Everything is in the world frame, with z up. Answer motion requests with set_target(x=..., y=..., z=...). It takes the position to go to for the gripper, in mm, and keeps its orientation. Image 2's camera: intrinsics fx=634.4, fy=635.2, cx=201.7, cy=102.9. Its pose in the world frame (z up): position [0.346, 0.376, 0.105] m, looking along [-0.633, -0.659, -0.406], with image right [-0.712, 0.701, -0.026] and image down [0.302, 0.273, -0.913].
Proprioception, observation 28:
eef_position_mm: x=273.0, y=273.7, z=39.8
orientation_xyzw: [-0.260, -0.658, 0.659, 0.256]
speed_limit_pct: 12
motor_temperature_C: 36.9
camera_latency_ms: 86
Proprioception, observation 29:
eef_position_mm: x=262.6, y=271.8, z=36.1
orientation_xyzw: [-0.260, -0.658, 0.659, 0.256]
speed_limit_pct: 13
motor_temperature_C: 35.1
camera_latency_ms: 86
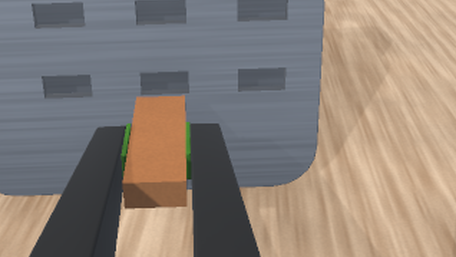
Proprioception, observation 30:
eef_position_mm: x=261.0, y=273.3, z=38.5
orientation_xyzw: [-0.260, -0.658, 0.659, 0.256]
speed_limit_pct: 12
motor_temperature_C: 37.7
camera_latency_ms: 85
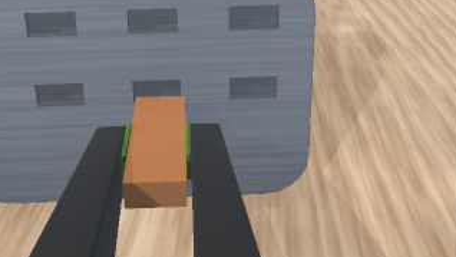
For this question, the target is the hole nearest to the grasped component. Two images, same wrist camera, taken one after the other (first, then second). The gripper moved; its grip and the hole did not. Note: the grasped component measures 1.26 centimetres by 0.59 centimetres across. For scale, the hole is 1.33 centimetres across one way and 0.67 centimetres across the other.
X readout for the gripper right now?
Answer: 261.0 mm
